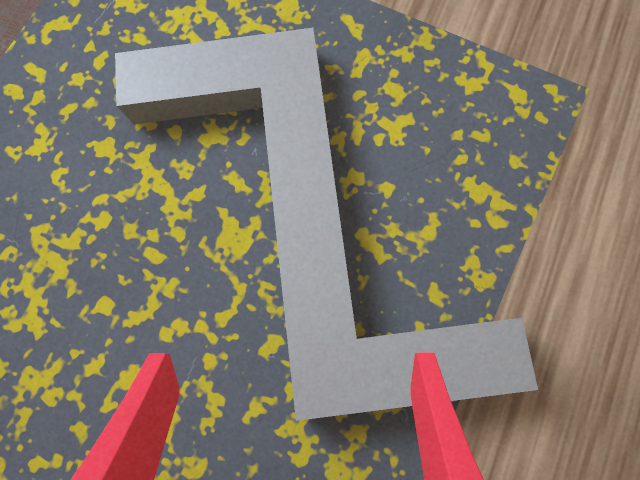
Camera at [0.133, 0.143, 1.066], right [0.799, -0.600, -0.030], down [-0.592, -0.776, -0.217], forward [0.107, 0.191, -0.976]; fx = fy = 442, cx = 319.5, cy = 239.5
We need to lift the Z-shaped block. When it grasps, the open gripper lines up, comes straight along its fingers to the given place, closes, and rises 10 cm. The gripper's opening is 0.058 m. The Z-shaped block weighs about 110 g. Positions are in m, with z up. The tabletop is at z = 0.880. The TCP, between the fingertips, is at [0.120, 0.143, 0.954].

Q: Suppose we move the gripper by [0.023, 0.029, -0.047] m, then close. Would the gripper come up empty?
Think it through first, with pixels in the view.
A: Open fingertips: [229, 256] and [387, 255]
Their height above the table: 0.027 m
Way in: clear.
Between the pads: nothing. They close 0.007 m short of it.
Answer: Yes.

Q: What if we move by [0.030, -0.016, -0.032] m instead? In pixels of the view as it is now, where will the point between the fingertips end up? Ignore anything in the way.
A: [407, 348]
